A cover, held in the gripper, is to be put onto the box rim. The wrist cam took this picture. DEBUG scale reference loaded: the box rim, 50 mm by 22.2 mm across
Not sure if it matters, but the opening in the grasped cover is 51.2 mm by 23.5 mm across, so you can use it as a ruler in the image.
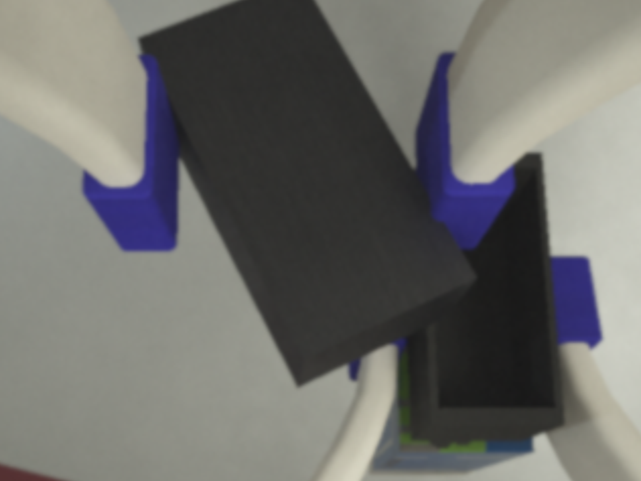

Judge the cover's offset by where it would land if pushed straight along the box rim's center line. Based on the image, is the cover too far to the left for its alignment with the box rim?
Yes

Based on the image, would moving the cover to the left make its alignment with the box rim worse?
Yes

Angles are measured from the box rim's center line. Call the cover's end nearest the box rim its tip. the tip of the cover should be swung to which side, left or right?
right

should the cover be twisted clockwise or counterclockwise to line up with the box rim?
clockwise

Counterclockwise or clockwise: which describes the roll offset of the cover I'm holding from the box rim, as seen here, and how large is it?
Counterclockwise, 26°.

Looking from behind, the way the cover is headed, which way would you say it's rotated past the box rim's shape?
Counterclockwise.

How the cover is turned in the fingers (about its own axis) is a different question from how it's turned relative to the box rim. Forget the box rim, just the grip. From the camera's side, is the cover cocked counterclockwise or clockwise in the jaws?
counterclockwise

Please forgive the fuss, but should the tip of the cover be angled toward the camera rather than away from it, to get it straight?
No

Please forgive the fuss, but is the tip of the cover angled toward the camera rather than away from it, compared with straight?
Yes
